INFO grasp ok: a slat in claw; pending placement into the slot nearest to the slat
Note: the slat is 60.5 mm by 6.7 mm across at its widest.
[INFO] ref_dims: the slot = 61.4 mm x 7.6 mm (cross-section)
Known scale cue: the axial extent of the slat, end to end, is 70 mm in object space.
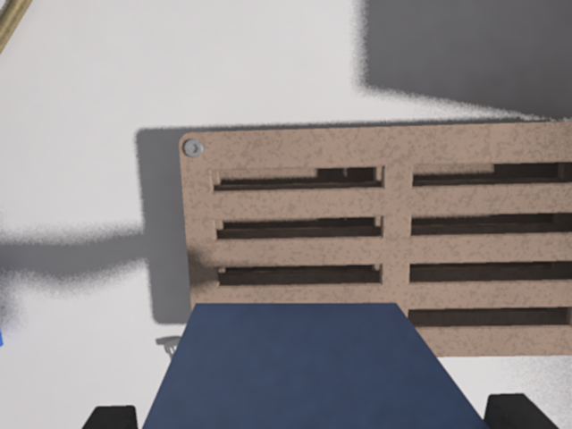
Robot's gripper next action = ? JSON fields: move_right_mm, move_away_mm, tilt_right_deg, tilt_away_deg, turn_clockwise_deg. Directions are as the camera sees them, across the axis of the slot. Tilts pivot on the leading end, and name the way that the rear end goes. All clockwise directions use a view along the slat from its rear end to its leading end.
{"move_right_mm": 1.2, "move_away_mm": -0.6, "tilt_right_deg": -3, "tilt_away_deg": 0, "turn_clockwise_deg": -2}
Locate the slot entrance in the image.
(298, 275)
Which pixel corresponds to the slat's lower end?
(296, 313)
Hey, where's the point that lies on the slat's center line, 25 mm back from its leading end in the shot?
(302, 354)
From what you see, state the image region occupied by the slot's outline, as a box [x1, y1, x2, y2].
[217, 264, 381, 286]
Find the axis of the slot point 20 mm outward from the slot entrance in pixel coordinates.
(299, 295)
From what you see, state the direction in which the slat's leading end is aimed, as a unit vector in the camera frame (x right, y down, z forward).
[-0.03, -0.20, 0.98]
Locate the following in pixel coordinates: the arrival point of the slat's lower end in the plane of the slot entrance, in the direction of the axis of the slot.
(295, 277)
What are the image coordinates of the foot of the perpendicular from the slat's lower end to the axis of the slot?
(300, 311)
